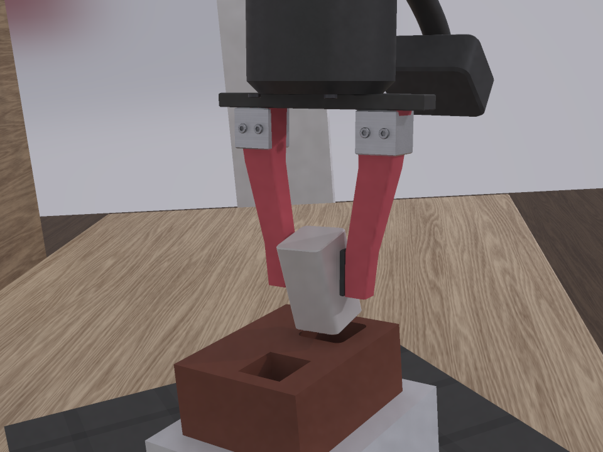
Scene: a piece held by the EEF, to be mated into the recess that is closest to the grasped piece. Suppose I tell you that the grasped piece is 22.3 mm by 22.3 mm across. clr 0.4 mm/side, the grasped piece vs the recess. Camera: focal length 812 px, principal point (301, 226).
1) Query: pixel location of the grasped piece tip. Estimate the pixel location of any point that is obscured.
(328, 319)
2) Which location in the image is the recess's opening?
(332, 330)
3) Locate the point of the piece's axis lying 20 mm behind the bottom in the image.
(319, 277)
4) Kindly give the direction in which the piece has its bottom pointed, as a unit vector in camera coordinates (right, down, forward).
[0.21, 0.91, 0.37]
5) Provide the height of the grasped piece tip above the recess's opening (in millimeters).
7
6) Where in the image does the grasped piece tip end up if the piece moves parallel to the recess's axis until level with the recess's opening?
(330, 334)
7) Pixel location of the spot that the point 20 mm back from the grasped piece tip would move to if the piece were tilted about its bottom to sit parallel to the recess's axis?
(325, 274)
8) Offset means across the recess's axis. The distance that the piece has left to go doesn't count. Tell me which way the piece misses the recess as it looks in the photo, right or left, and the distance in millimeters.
Left, 1 millimeter
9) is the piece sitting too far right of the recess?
no
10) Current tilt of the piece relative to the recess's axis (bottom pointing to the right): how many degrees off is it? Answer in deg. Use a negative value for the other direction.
7
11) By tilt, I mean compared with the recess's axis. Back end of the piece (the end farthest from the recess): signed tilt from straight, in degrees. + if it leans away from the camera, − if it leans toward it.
-7°
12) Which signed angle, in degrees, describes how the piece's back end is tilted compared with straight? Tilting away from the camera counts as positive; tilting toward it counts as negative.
-7°
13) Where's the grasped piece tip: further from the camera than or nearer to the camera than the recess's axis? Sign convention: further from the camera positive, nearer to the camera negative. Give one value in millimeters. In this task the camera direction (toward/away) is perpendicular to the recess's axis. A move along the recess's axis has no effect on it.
-5
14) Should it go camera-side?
No.
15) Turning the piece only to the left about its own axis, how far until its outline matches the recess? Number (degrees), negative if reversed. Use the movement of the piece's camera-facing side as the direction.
0
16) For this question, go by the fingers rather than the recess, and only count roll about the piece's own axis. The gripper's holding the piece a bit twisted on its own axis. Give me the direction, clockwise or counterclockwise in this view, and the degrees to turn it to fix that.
Counterclockwise, 4°
